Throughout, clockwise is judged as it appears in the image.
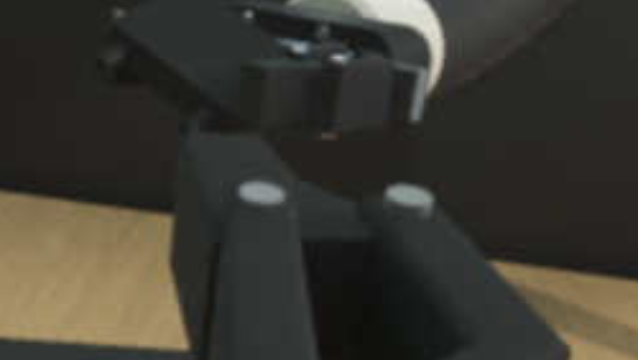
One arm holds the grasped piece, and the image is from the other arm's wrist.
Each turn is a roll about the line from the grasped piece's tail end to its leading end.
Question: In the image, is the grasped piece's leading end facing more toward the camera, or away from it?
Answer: toward

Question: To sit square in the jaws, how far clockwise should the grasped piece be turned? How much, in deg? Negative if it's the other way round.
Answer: -26.0
